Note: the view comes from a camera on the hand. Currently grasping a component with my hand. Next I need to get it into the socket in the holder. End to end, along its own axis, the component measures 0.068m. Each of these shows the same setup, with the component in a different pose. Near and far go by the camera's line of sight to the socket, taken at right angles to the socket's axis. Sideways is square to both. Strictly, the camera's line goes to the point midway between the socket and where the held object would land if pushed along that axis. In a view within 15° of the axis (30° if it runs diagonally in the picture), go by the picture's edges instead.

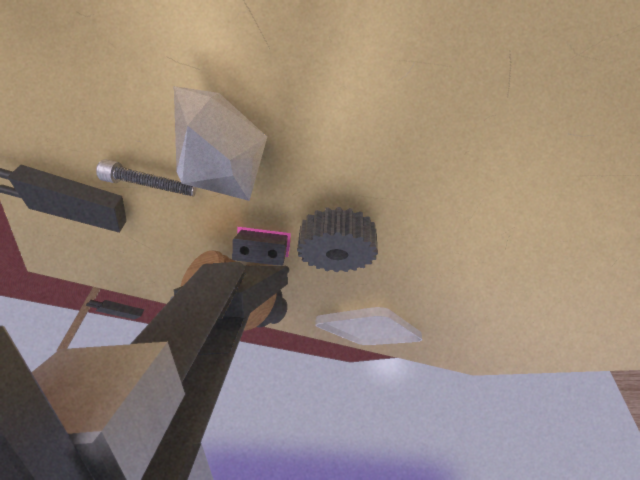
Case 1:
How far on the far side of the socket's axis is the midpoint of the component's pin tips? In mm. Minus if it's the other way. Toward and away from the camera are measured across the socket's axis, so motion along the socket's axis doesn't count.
2
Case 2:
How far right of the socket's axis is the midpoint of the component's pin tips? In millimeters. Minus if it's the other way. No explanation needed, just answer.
13
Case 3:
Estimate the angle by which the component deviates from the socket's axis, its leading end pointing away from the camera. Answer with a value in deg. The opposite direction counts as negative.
8
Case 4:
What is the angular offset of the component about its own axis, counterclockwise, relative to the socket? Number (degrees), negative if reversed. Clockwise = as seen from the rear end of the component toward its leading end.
12
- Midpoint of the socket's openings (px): (258, 252)

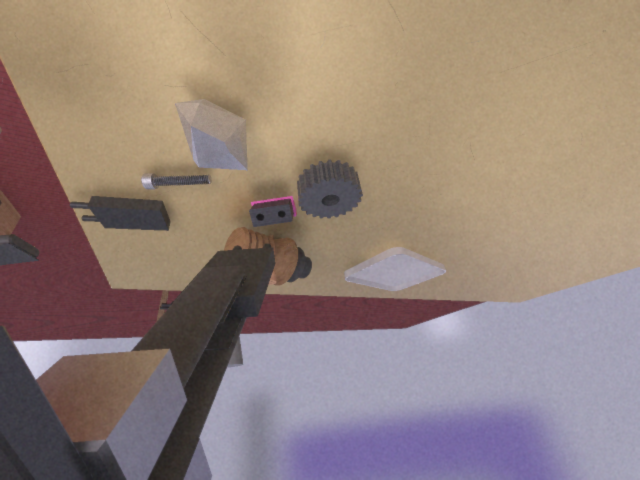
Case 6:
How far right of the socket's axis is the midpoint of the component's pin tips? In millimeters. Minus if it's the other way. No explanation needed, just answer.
-2
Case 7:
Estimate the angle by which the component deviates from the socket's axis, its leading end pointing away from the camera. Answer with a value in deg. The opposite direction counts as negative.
2
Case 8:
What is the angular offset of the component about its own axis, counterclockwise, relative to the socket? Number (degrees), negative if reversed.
-5
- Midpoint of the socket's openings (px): (270, 215)

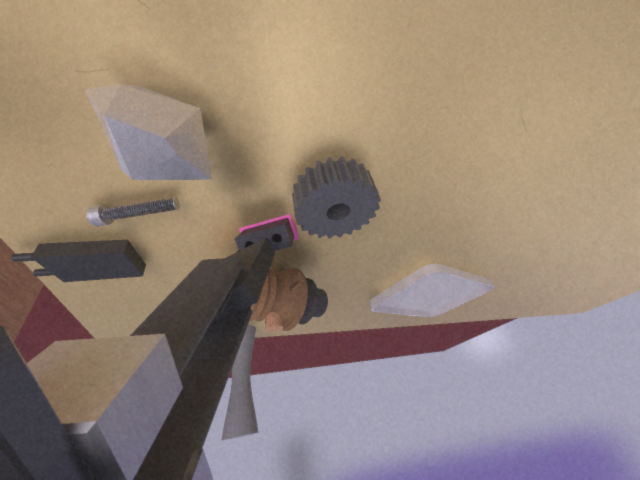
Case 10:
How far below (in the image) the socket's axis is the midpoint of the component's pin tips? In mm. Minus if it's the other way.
2
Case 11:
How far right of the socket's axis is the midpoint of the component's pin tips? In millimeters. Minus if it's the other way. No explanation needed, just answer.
-6
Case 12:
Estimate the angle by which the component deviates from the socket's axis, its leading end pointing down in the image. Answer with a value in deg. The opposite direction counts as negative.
-3
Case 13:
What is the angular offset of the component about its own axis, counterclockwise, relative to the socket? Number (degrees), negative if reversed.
10
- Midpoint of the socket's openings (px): (263, 242)

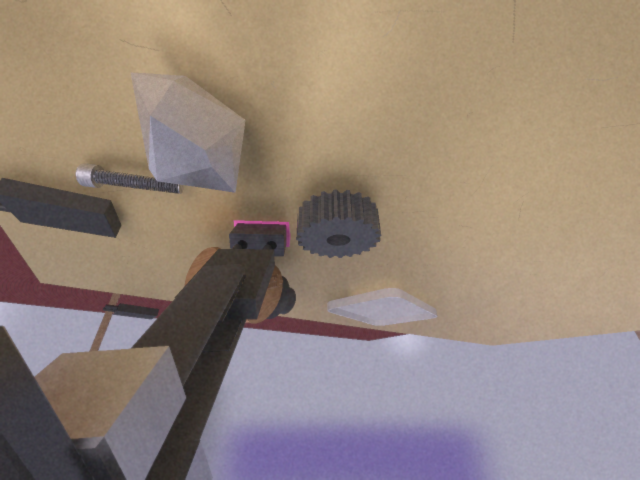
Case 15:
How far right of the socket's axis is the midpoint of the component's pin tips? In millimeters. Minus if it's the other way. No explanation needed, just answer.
-2
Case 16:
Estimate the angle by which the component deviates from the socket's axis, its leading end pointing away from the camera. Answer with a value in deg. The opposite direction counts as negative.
3
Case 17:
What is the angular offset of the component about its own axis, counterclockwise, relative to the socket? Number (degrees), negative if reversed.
1
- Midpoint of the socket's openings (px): (257, 245)

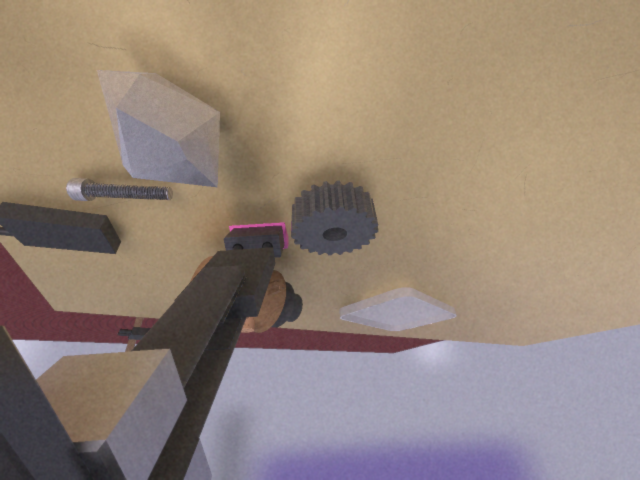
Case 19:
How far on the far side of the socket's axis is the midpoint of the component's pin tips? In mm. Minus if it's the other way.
0
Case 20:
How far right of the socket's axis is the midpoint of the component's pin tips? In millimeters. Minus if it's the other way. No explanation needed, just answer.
0
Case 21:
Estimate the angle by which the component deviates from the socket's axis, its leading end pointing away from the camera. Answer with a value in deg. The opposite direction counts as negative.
0
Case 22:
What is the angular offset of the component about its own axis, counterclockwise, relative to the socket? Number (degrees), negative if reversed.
0
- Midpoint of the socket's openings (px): (252, 247)

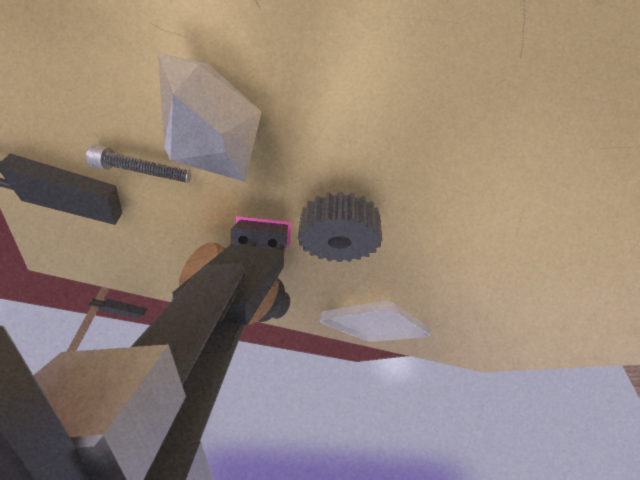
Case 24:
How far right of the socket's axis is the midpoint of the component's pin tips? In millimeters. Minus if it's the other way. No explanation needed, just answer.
6
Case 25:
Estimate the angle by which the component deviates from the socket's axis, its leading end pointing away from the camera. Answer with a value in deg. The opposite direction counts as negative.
-7
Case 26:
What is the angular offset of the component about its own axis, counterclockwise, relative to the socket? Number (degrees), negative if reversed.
3
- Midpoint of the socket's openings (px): (257, 242)

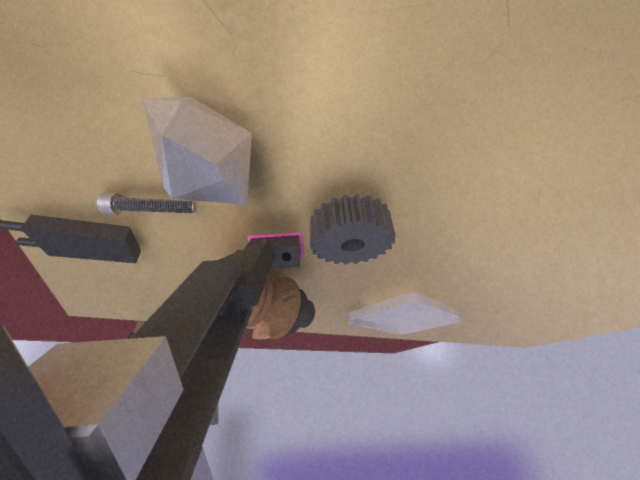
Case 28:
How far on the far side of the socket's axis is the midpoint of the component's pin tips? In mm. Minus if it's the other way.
-2
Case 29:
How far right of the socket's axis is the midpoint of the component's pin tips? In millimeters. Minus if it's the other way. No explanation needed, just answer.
-15
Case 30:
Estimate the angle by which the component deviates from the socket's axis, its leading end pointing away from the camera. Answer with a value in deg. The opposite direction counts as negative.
0
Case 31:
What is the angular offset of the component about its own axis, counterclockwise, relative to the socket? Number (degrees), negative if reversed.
20
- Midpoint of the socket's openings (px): (272, 257)

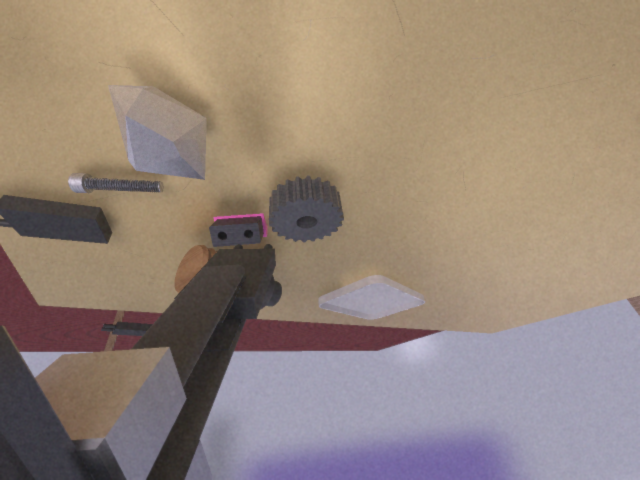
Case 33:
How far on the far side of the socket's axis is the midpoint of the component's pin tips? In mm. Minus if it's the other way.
-11
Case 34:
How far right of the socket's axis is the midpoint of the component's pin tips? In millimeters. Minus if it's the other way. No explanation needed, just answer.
16
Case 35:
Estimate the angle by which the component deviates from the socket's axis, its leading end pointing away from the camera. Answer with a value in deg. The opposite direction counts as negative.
-3
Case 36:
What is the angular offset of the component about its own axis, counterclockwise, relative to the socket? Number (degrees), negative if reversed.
-2
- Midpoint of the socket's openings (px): (235, 235)
